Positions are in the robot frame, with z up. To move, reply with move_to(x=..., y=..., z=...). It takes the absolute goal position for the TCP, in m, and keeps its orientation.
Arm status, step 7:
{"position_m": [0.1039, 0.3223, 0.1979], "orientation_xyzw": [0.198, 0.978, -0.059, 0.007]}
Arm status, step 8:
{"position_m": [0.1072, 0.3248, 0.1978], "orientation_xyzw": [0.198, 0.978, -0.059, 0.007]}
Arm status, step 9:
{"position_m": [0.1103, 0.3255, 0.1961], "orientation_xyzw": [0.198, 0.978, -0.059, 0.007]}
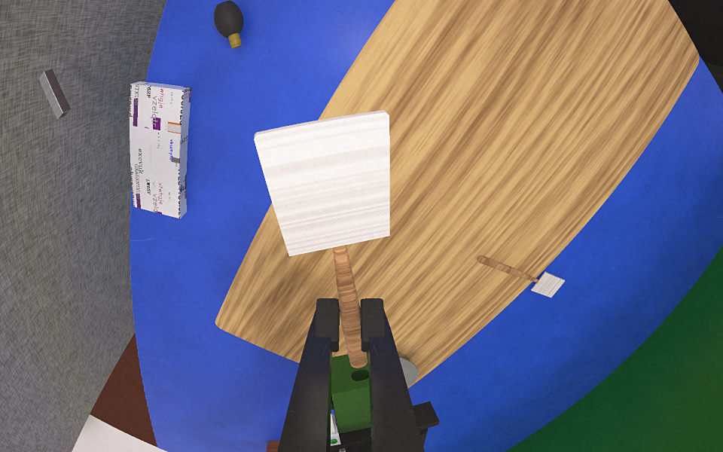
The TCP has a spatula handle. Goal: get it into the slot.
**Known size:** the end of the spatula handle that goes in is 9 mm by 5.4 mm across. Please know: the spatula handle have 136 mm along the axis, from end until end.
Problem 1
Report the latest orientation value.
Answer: [0.198, 0.978, -0.059, 0.007]
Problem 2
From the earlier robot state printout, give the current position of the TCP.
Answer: [0.1103, 0.3255, 0.1961]
